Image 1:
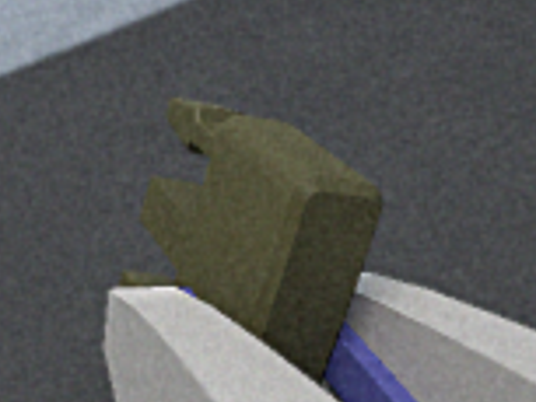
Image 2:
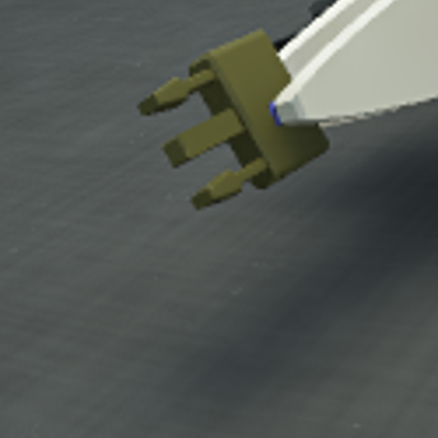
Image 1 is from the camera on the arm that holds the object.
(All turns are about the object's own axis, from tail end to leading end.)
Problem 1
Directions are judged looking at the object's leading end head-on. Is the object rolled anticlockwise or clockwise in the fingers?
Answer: anticlockwise

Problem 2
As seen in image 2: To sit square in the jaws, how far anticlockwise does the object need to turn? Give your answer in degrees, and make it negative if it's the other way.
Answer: -11

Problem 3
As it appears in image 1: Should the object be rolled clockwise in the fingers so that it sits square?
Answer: no
